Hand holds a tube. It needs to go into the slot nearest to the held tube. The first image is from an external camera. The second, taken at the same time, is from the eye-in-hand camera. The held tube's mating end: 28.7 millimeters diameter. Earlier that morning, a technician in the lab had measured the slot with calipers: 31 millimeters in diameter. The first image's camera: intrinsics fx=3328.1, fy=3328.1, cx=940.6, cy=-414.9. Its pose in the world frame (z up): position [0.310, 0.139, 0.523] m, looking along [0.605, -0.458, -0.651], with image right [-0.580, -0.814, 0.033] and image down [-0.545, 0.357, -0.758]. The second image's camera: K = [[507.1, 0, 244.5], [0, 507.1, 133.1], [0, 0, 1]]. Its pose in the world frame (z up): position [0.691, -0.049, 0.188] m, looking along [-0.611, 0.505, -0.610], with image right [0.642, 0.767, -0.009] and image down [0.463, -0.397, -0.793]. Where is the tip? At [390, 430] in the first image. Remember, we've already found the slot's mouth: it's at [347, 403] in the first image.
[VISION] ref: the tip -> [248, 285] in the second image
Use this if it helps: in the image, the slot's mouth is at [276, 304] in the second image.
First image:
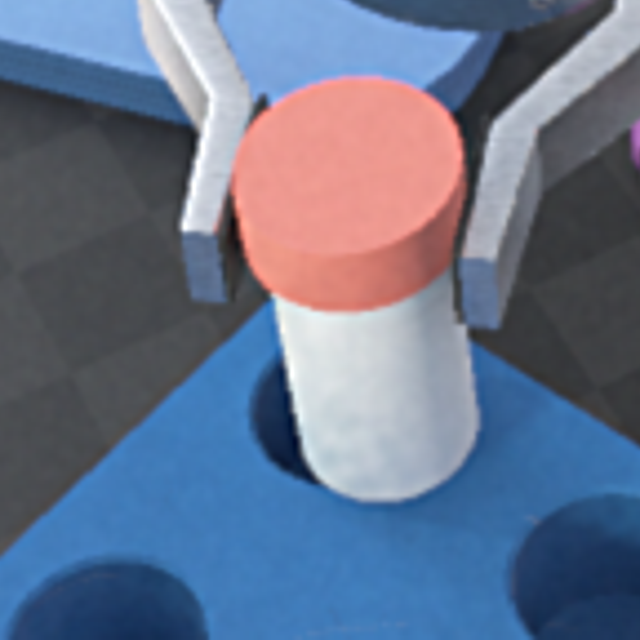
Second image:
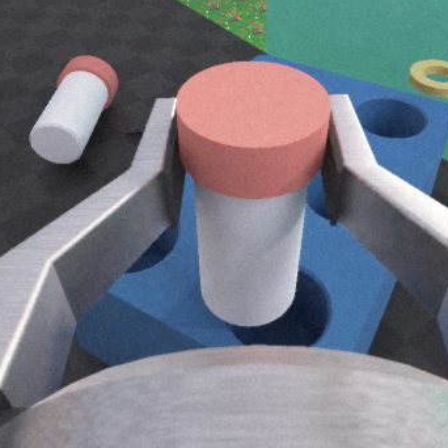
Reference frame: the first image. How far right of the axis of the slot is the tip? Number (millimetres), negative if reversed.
6.4
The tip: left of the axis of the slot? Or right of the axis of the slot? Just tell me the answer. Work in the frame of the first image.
Right
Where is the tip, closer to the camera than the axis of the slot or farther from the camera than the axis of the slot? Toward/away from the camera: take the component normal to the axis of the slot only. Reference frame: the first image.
Closer
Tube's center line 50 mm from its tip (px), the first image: [359, 238]
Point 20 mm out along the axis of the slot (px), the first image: [337, 329]
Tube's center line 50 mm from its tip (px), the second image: [251, 160]
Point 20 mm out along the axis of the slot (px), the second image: [278, 261]
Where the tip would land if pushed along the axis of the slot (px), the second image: [248, 288]
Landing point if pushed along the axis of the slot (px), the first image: [391, 435]
